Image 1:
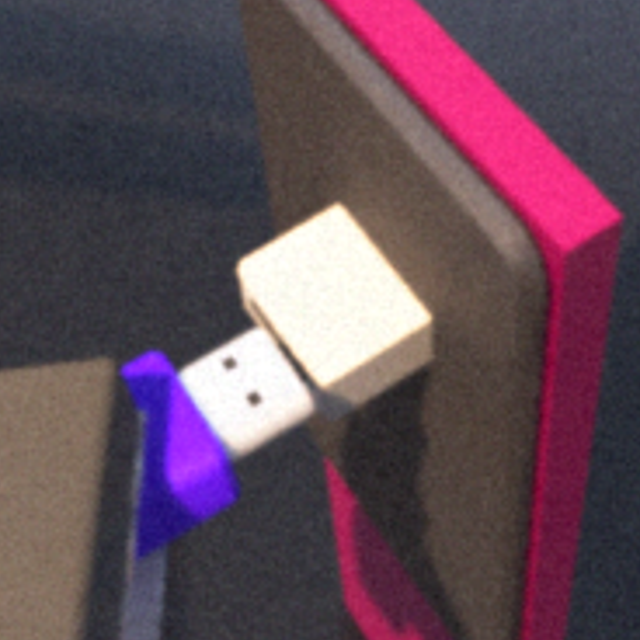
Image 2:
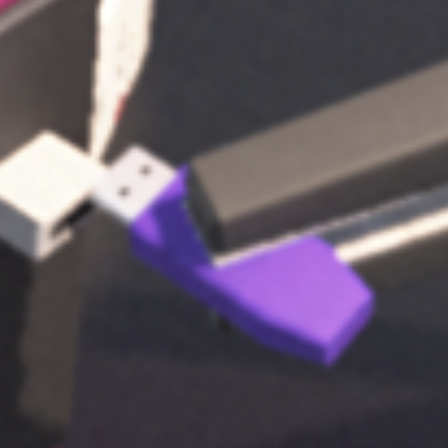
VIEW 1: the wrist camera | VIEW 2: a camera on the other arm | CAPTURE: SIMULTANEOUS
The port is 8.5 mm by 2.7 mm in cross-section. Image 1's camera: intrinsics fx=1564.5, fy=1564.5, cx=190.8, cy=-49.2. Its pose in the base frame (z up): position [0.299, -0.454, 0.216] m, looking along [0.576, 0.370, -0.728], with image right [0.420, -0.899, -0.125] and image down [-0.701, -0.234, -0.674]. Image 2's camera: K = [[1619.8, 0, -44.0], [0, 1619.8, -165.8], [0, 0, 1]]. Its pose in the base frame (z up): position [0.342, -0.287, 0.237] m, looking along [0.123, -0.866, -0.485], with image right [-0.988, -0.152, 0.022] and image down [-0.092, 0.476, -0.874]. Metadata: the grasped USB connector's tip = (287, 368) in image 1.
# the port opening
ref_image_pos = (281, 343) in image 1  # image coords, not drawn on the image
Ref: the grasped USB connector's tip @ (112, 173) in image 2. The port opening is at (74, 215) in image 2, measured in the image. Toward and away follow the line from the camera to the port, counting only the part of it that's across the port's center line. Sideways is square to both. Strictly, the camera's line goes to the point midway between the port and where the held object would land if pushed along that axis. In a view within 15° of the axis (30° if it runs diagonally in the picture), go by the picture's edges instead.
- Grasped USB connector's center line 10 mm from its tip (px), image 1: (160, 442)
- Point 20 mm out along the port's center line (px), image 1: (38, 490)
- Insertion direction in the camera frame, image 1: [0.86, -0.44, 0.26]
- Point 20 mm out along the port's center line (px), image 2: (223, 309)
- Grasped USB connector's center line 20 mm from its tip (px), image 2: (260, 271)
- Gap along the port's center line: 1.6 mm
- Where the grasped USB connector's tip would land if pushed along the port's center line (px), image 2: (100, 166)
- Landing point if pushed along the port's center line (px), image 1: (307, 356)
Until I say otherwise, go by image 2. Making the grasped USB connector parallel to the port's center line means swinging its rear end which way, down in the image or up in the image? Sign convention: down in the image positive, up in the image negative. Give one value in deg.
-2
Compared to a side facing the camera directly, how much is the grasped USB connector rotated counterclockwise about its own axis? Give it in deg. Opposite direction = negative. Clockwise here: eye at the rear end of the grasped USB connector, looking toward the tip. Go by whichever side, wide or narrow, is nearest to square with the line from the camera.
-29
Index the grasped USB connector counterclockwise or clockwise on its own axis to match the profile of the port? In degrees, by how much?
Clockwise, 14°
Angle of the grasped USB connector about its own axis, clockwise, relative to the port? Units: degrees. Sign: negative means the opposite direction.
-14
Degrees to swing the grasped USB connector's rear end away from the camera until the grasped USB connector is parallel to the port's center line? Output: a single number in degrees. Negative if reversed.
0
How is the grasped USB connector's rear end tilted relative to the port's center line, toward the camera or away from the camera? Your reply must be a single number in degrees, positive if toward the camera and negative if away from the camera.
0
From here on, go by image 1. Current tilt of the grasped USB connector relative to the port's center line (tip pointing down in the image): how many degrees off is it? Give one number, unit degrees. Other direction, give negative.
1
